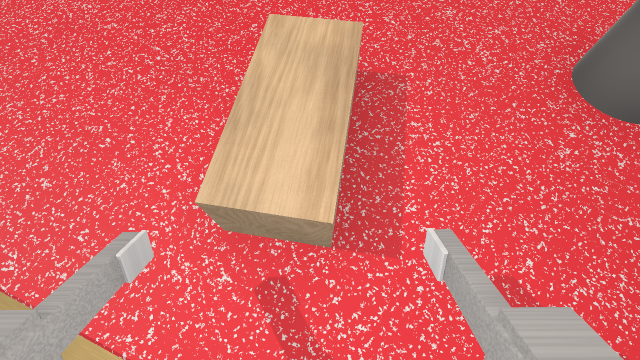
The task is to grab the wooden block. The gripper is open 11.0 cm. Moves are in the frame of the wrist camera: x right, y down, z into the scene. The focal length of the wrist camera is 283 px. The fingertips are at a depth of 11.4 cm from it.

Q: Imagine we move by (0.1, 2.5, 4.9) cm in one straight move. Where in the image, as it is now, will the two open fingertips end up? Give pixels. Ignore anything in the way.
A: (203, 267) and (394, 266)

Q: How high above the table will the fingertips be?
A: -0.4 cm

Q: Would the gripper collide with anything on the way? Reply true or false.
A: true

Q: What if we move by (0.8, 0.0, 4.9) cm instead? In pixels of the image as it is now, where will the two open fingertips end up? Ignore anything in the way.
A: (214, 224) and (406, 222)
